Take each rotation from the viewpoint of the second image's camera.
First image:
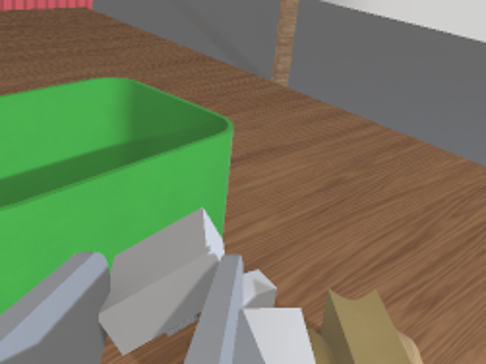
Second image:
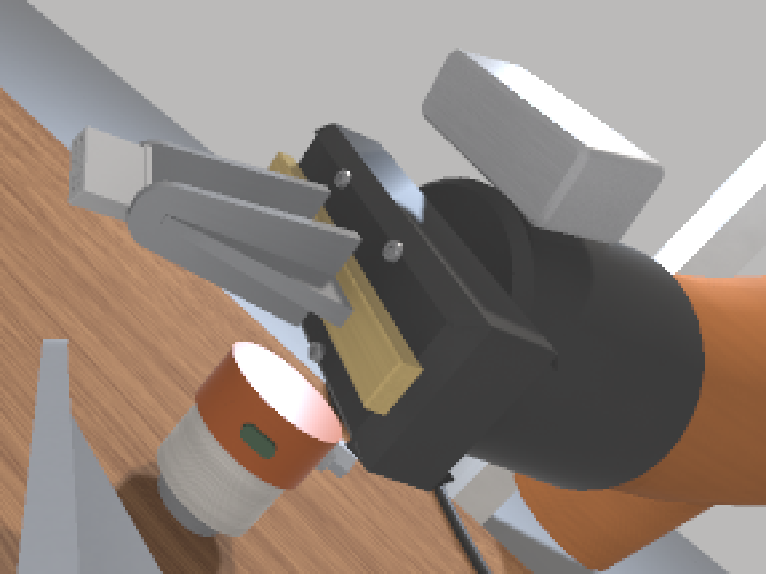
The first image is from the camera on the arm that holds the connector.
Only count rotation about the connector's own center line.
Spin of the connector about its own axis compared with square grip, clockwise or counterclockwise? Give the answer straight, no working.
Clockwise

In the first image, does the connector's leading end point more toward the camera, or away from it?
Away
